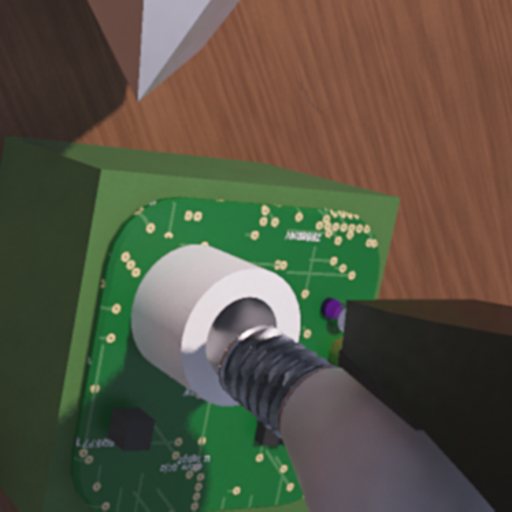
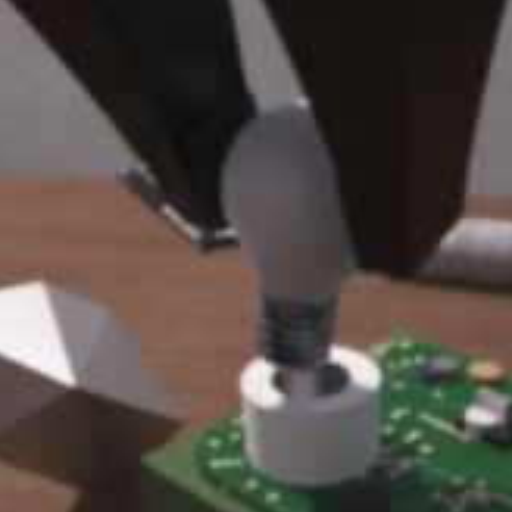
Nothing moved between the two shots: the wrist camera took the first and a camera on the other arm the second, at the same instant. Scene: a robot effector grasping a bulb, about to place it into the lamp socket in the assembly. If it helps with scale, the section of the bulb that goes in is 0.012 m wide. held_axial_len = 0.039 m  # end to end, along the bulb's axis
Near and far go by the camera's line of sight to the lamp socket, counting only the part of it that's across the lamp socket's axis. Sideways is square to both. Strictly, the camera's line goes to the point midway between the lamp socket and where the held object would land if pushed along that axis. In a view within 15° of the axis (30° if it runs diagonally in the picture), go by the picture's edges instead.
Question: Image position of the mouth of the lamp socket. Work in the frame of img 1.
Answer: (242, 338)
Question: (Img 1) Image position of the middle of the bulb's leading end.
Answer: (250, 359)
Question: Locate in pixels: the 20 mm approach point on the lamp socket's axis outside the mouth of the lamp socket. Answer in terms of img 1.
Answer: (350, 397)
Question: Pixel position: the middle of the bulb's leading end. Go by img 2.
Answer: (292, 352)
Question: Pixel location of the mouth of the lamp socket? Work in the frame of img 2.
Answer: (311, 378)
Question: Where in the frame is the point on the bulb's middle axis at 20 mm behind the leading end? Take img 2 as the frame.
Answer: (305, 233)
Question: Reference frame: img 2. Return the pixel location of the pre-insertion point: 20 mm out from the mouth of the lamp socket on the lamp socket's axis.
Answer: (305, 261)
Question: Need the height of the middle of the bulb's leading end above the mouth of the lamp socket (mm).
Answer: 6.5
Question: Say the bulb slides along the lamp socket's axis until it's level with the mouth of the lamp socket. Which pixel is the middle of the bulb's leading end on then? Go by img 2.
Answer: (294, 389)
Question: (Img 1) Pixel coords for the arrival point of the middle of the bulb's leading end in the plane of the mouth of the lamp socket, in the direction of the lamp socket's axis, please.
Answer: (219, 342)
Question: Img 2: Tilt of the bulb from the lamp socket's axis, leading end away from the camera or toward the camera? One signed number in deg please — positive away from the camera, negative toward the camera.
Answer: 3
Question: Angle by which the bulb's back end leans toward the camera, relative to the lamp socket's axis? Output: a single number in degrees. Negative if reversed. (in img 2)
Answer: 3
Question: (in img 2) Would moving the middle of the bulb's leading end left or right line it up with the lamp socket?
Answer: right
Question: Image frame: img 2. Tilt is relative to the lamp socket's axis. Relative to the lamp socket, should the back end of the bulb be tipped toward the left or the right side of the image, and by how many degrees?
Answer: Toward the left side, 8 degrees
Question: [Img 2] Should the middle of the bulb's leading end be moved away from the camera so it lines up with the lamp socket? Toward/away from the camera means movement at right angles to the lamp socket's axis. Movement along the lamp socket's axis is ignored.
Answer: yes
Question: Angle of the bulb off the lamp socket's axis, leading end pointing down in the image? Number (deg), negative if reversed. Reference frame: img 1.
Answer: -6
